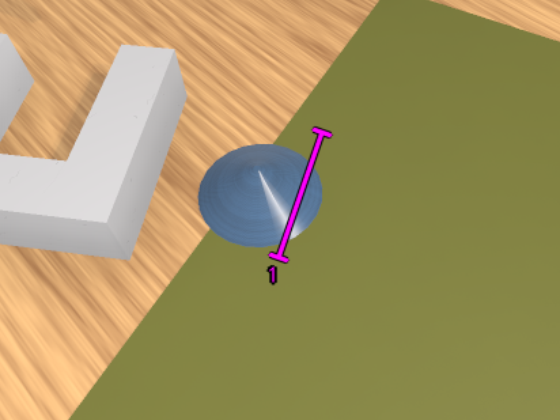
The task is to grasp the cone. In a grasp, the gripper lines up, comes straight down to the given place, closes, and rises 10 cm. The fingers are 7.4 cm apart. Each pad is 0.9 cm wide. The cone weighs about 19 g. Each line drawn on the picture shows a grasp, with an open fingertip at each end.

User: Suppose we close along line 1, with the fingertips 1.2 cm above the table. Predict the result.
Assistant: The fingers miss it, and close on air.
